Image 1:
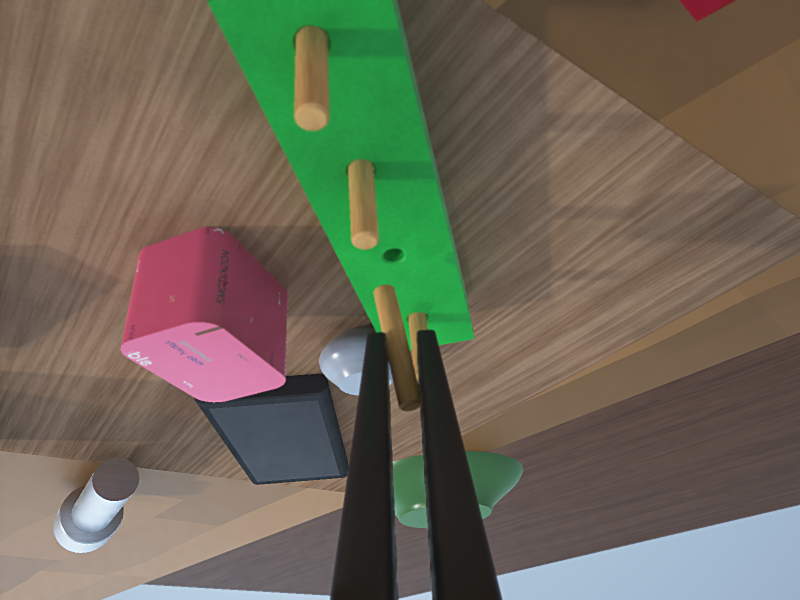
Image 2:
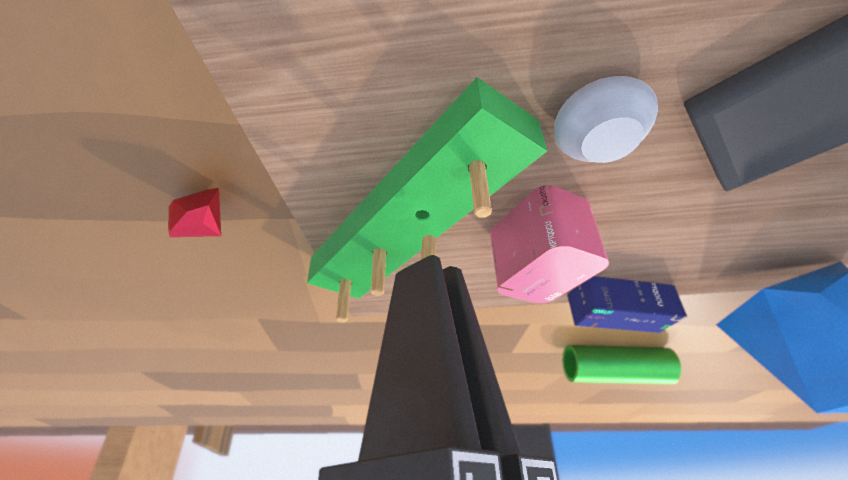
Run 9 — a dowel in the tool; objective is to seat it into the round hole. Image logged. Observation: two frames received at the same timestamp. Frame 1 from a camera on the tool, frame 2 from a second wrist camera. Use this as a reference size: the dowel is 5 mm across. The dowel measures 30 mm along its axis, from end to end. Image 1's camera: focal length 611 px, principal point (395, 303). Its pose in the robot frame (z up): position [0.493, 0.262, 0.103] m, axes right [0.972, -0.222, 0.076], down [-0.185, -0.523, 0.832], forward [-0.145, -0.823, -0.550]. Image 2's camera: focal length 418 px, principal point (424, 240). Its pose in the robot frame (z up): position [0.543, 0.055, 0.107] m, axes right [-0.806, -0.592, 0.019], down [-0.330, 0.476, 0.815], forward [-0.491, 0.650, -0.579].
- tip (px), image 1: (383, 289)
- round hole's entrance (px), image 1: (393, 256)
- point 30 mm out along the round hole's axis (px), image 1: (404, 369)
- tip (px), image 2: (429, 238)
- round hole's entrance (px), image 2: (422, 215)
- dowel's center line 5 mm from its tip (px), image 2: (428, 249)
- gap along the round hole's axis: 0.0089 m
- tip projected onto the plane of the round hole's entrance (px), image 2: (428, 218)
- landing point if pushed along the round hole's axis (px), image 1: (381, 258)

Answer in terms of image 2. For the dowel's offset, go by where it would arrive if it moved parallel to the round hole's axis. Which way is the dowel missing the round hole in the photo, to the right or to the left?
It's missing it to the right.

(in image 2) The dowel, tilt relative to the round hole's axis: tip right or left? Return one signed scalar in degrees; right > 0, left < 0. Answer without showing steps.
4

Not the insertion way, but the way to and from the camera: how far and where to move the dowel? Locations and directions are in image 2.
1.9 mm closer to the camera

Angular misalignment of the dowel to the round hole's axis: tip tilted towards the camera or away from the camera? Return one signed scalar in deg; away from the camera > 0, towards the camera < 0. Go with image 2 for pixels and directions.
6

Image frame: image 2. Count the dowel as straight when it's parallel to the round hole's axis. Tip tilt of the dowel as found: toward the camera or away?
As found, the tip is tilted 6° away from the camera.

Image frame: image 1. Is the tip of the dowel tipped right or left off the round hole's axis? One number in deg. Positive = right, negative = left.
-7

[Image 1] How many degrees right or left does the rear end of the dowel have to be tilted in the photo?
7° left.
